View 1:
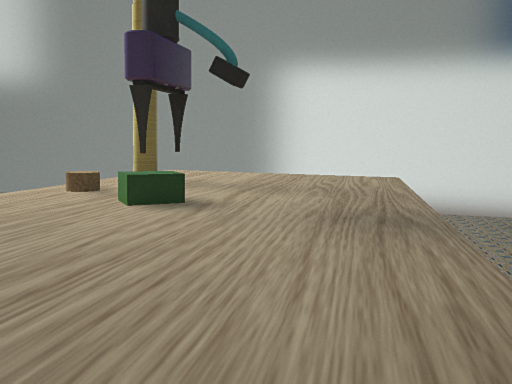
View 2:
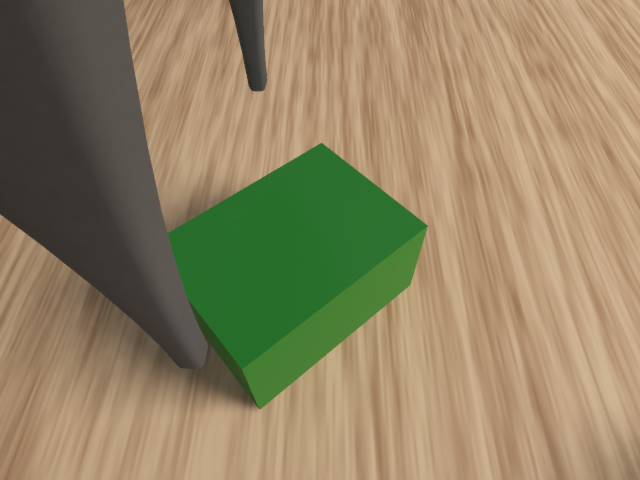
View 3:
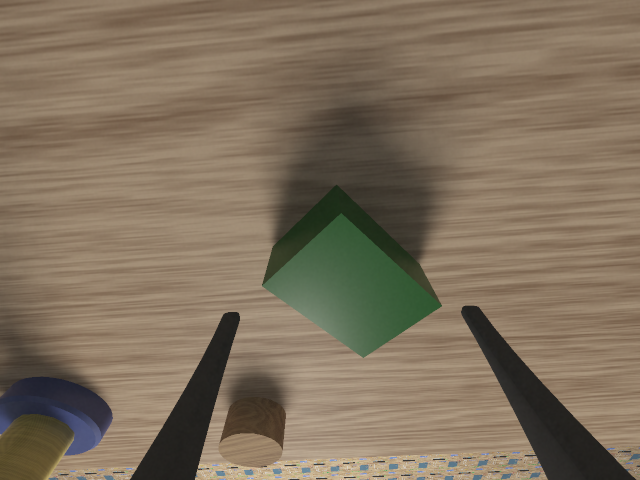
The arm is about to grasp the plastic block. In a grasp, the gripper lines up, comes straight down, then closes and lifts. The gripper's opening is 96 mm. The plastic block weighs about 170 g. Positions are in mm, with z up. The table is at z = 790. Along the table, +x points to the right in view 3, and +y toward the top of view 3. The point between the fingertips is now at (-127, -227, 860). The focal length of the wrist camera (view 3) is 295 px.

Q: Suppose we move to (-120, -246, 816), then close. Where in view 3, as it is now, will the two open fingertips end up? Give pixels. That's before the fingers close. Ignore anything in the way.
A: (273, 288) and (435, 284)

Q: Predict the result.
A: It's held firmly, and lifts cleanly.
